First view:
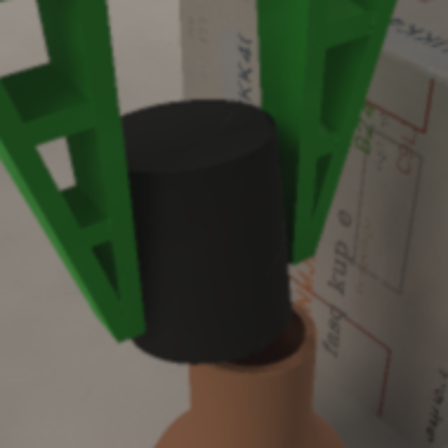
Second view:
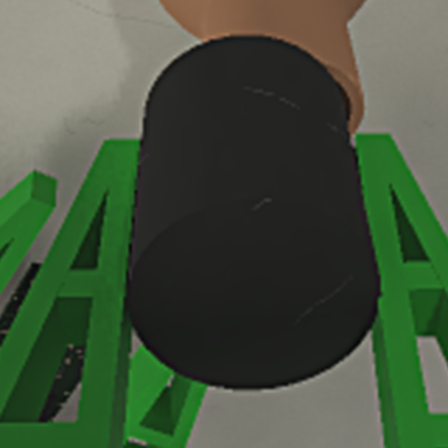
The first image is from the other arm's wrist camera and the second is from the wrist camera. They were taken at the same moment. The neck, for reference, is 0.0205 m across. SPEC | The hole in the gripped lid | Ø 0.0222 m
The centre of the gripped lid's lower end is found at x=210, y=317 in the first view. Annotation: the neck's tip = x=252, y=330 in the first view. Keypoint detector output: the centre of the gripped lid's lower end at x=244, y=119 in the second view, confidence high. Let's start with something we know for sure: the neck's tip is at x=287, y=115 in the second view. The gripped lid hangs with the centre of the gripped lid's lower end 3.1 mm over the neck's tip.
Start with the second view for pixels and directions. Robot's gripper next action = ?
Swing the gripped lid's tail end 10° away from the camera, pivoting on its leading end. Shift the gripped lid 5.6 mm right and 3.4 mm away from the camera. Then slide it straight on.
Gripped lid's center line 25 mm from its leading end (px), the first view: x=186, y=162
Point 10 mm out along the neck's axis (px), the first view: x=253, y=278
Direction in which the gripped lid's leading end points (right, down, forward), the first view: [0.08, 0.79, 0.61]
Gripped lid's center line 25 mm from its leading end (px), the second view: x=253, y=267
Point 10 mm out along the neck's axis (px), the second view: x=295, y=175
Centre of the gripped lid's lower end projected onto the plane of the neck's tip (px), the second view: x=242, y=101
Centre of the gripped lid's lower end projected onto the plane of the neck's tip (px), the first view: x=210, y=333

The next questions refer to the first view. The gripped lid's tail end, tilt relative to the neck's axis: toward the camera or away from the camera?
Away

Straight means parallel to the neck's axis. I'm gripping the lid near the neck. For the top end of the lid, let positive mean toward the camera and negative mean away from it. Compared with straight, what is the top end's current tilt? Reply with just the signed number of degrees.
-7
